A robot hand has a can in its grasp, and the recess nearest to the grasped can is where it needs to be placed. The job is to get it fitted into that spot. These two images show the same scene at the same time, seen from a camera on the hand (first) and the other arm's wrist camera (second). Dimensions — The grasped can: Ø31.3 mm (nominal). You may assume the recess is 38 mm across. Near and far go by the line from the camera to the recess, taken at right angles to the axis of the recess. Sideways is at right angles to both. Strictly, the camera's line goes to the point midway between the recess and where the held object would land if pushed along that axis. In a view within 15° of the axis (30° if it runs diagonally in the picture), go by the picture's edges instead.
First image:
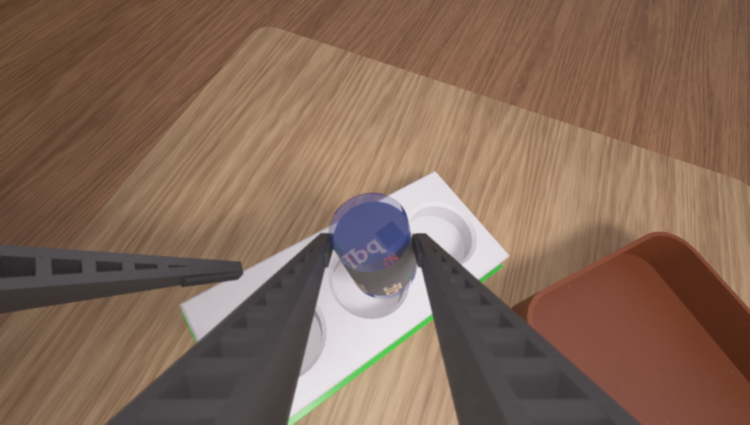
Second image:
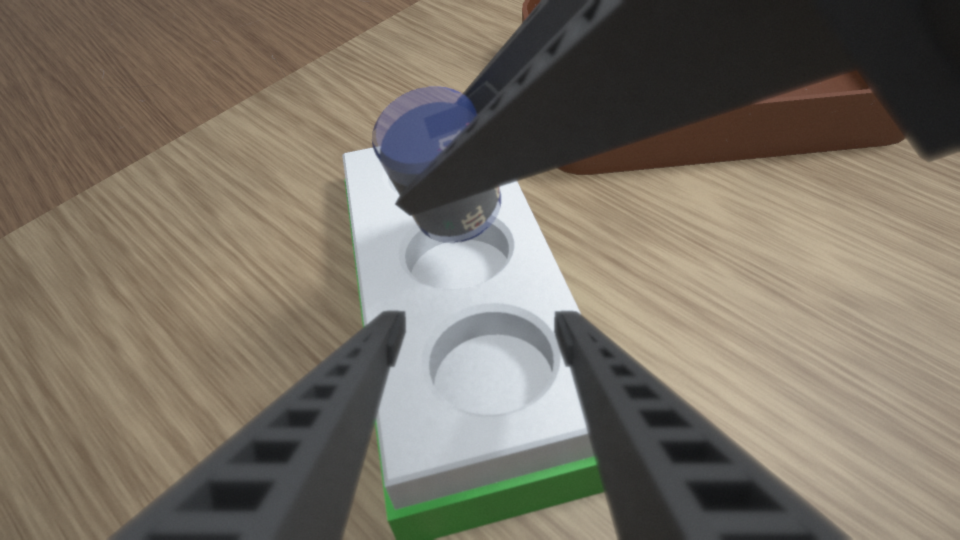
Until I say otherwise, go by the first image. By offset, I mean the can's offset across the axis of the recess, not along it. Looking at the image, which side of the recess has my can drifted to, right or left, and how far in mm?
Right, 5 mm
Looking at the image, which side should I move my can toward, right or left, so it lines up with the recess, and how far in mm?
Left, 5 mm
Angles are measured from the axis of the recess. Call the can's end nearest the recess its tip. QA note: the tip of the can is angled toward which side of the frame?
Right
